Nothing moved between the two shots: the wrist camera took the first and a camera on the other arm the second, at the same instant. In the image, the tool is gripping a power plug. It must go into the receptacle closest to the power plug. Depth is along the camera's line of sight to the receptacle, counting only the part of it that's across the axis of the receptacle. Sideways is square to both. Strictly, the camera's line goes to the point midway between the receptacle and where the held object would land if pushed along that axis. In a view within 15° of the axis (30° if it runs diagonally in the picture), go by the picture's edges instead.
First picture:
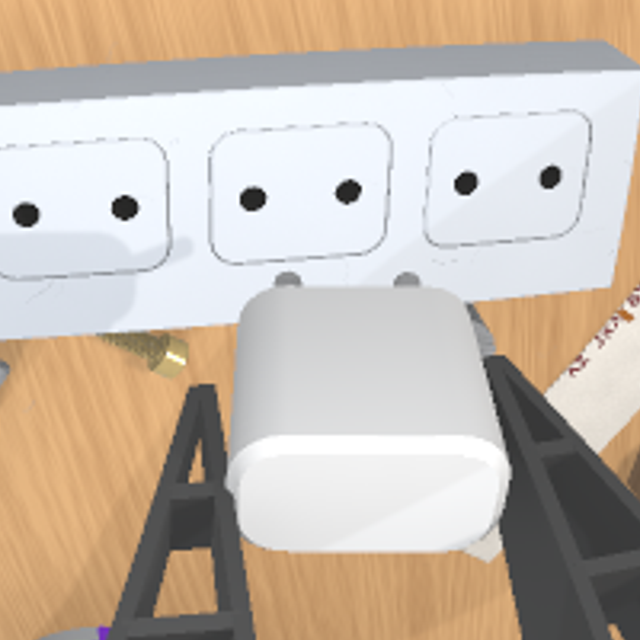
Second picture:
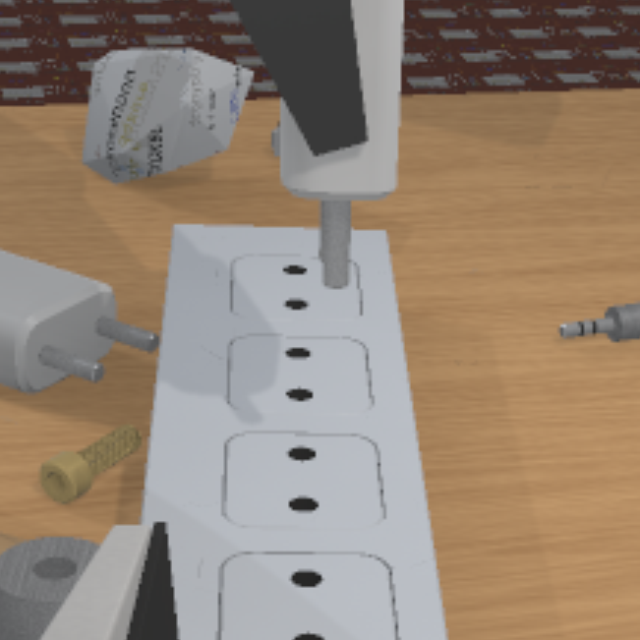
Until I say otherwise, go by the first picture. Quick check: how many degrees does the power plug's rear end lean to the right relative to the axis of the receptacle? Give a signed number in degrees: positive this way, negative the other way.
-9
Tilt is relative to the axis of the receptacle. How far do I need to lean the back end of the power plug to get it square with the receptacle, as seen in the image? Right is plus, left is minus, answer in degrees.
9°
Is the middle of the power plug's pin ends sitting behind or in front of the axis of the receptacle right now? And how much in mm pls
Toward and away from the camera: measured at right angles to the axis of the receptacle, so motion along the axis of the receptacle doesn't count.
in front, 4.2 mm
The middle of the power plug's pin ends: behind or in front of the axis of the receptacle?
in front
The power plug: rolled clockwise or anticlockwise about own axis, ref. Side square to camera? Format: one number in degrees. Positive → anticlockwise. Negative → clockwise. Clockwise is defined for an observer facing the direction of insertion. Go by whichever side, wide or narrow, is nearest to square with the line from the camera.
-8
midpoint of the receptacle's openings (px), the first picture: [301, 195]
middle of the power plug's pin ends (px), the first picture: [347, 282]
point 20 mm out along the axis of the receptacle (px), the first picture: [323, 244]
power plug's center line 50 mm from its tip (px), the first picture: [367, 497]
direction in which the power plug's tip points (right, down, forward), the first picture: [0.16, -0.44, 0.88]
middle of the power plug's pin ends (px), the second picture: [333, 273]
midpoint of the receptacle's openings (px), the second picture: [302, 478]
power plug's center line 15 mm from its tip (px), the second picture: [336, 185]
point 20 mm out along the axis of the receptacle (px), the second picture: [305, 380]
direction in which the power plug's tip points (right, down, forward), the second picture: [-0.05, 0.92, 0.38]
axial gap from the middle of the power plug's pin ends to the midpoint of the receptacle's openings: 40.1 mm
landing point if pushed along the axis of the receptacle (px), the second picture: [326, 477]
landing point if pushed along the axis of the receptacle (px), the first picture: [297, 175]
